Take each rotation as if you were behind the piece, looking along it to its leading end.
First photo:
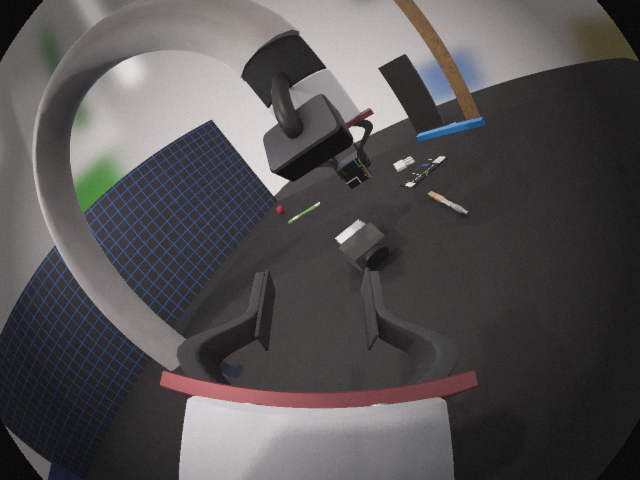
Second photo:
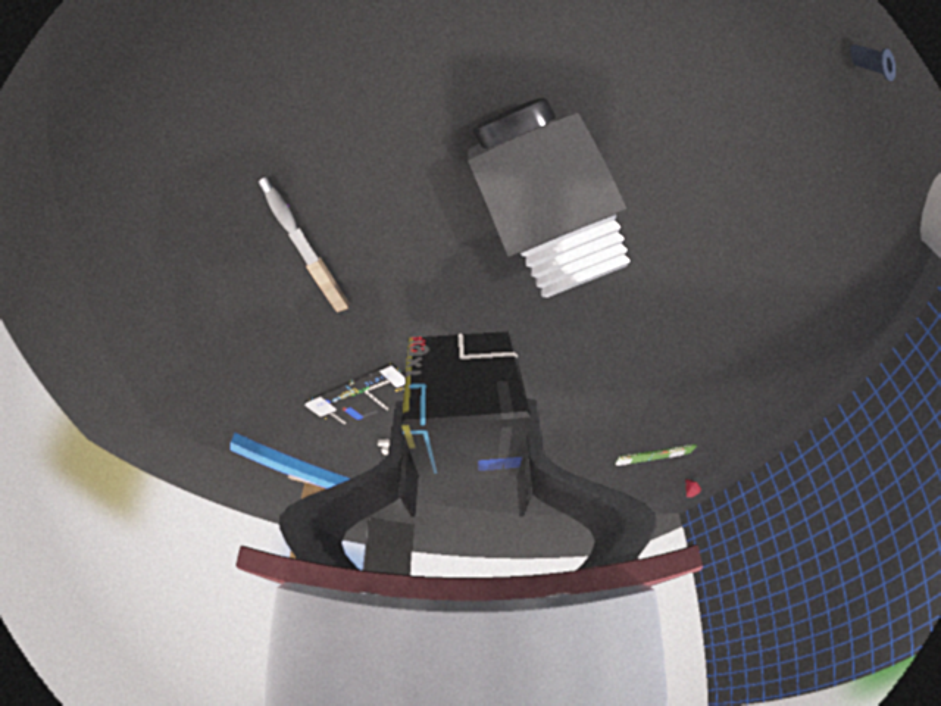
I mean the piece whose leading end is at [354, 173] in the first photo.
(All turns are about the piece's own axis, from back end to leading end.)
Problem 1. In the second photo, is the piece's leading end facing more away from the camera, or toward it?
toward

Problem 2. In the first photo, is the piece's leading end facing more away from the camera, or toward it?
toward

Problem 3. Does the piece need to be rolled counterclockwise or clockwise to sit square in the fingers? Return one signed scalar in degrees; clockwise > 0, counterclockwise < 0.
-4

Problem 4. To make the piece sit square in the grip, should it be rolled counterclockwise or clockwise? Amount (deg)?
counterclockwise, 4 deg
